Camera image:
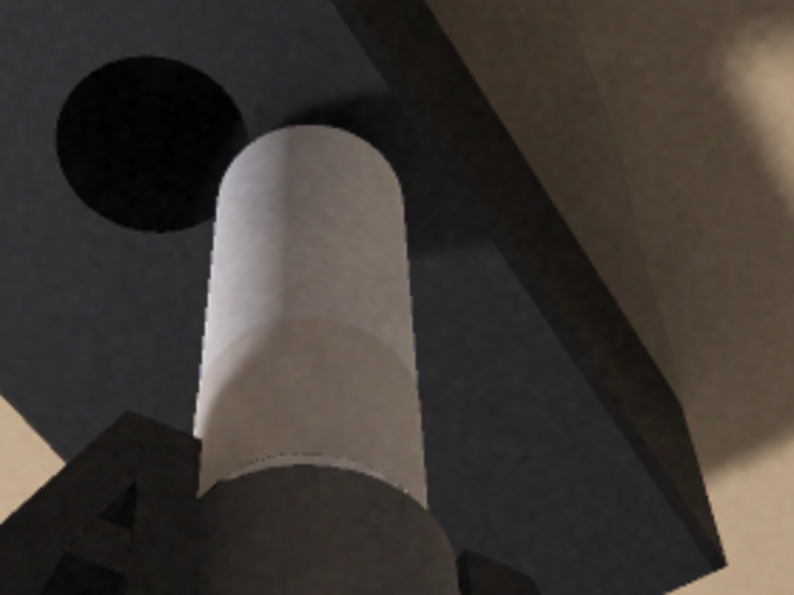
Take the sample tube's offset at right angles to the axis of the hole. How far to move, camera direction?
2.0 mm toward the camera.
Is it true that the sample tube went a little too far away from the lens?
Yes
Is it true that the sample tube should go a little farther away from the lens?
No
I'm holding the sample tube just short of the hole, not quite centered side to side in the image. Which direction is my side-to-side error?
Rightward.
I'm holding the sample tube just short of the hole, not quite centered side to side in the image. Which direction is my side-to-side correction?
Leftward.
